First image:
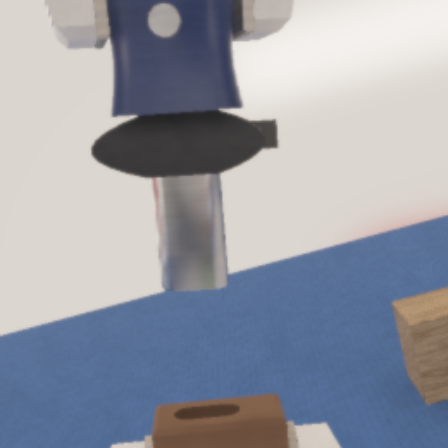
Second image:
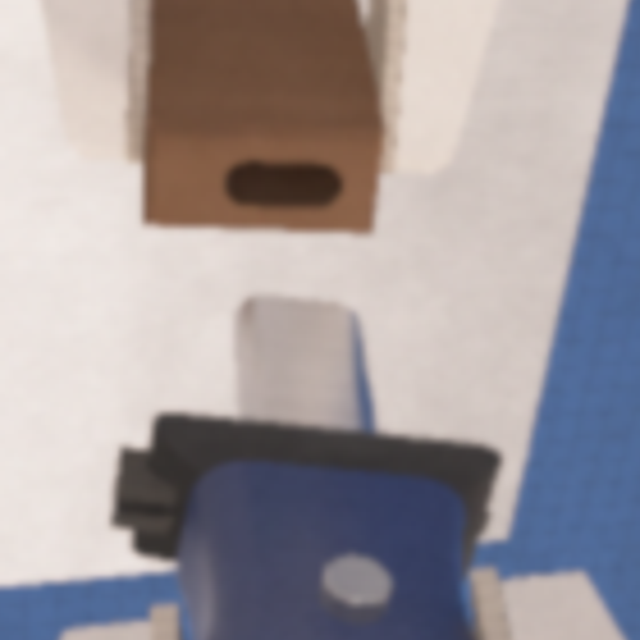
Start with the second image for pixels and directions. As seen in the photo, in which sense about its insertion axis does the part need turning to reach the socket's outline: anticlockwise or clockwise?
anticlockwise
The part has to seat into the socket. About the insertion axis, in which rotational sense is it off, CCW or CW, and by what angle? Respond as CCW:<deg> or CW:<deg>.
CW:6
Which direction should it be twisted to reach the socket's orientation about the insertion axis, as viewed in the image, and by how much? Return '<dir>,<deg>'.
counterclockwise,6
